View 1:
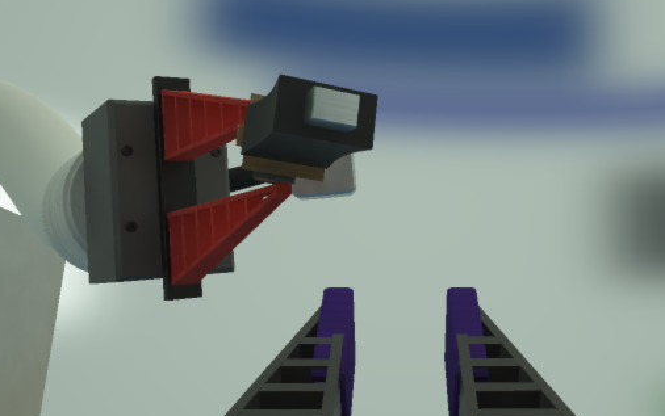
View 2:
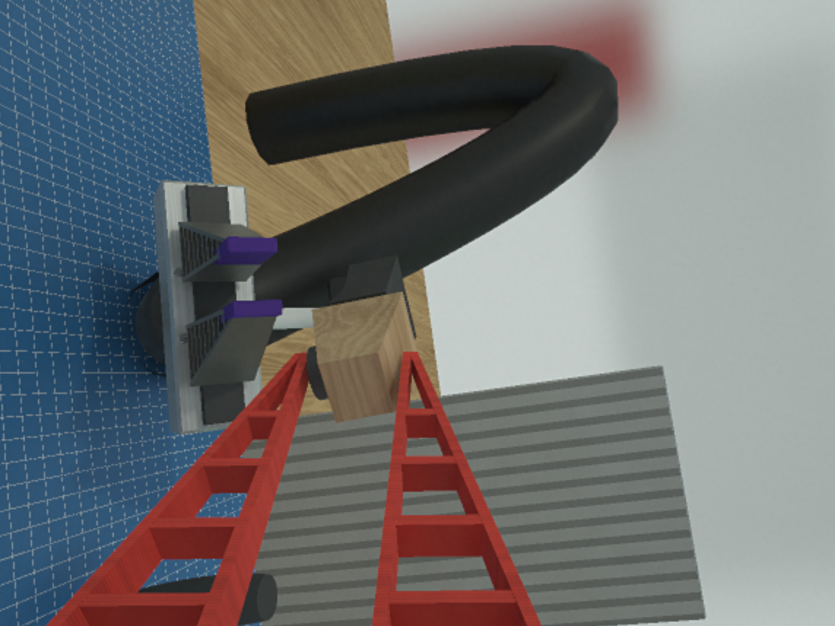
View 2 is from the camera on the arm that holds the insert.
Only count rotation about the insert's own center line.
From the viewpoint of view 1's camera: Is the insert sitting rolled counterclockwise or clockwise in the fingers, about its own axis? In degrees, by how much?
Clockwise, 11 deg
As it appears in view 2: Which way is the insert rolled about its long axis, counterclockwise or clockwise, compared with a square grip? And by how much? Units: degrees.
Counterclockwise, 11 deg
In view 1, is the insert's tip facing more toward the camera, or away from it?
Toward
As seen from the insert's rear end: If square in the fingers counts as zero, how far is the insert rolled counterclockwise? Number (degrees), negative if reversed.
11
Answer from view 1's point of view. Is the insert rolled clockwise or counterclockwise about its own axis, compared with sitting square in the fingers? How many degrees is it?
Clockwise, 11 deg
